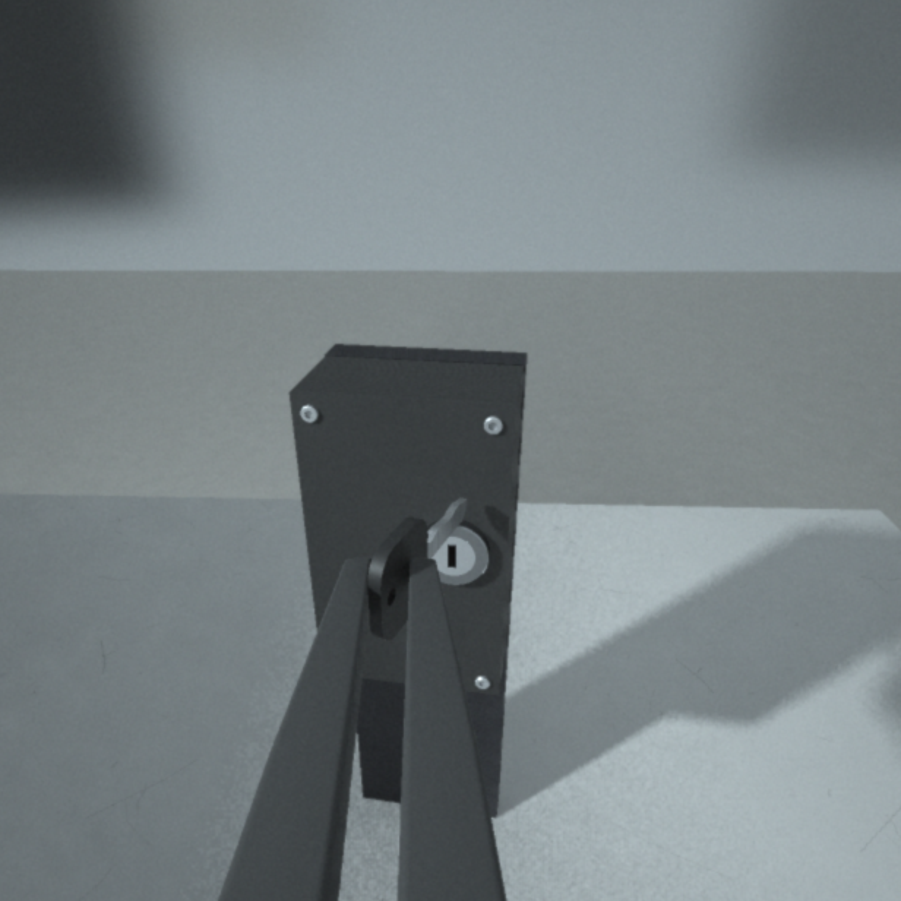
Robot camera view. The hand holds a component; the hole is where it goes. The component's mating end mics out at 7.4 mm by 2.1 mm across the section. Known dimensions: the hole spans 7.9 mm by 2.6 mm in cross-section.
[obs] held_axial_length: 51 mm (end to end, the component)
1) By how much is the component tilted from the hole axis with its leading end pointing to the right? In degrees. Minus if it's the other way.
14
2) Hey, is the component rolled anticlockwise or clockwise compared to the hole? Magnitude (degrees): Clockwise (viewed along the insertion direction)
Clockwise, 1°
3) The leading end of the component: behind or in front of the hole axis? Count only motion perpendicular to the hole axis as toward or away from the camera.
In front
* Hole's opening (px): [452, 556]
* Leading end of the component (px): [463, 502]
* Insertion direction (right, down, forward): [0.18, -0.50, 0.85]
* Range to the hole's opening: 20.1 cm
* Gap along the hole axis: 2.0 mm
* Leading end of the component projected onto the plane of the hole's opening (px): [464, 498]
